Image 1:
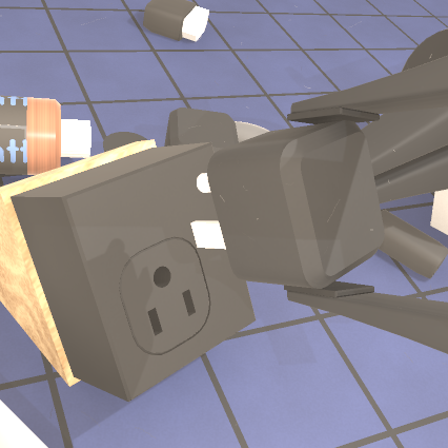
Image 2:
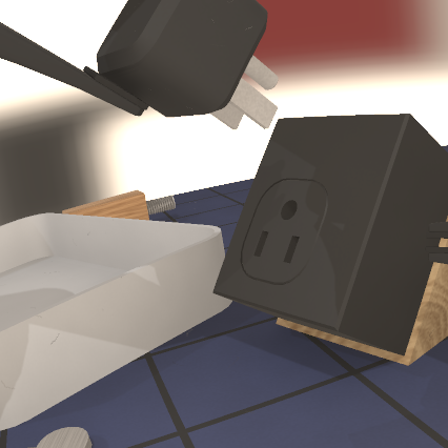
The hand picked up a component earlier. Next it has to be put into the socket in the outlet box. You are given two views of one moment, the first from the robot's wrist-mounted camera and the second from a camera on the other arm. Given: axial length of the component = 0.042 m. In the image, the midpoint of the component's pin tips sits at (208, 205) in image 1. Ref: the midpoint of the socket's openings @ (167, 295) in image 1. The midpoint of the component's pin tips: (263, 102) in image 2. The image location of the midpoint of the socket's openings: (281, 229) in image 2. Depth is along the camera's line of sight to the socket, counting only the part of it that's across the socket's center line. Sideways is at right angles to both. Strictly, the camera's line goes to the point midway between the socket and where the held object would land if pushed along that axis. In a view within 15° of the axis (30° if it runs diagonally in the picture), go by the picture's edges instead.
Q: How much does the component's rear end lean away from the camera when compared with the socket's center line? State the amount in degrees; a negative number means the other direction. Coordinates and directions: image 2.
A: 0
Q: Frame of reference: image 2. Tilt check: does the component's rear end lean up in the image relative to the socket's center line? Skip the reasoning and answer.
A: Yes
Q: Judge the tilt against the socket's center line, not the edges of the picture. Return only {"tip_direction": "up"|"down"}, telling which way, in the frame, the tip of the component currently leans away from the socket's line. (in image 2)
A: {"tip_direction": "down"}
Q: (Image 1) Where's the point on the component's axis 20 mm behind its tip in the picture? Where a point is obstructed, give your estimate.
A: (266, 204)
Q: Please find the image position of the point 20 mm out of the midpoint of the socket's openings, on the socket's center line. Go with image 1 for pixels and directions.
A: (212, 305)
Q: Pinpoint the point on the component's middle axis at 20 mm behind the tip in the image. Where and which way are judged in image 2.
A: (208, 59)
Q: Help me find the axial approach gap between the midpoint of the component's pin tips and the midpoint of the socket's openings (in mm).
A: 24.5
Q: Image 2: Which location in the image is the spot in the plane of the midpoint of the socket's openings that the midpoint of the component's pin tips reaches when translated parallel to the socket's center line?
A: (321, 145)
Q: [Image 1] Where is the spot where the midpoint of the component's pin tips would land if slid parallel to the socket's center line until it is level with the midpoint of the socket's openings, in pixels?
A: (152, 204)
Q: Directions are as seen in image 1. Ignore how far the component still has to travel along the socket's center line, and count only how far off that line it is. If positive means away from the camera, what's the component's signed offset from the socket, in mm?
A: -9.0 mm
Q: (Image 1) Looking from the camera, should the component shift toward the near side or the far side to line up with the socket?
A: Far side
